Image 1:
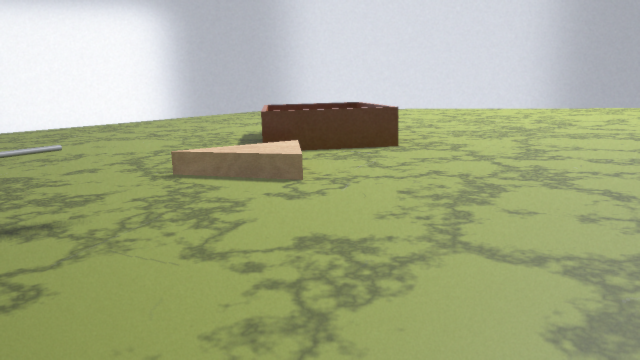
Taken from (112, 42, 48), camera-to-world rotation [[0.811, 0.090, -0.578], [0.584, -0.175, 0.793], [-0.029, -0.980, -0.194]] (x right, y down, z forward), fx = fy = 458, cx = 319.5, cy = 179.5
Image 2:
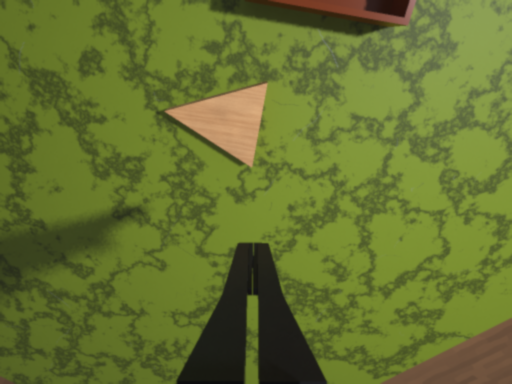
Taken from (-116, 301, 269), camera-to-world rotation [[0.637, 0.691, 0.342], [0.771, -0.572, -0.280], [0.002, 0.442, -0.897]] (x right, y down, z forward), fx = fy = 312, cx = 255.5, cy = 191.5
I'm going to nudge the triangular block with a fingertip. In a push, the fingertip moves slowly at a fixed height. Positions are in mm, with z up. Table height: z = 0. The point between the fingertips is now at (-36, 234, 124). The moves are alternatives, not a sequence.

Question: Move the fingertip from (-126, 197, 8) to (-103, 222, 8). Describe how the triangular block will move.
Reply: It slides, and turns clockwise by about 15° (seen from above).

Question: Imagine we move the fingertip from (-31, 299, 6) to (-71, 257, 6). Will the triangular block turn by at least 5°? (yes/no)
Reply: no

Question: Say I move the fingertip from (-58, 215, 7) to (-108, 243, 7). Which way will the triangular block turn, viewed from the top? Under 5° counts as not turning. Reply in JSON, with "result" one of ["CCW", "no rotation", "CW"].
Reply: {"result": "CW"}
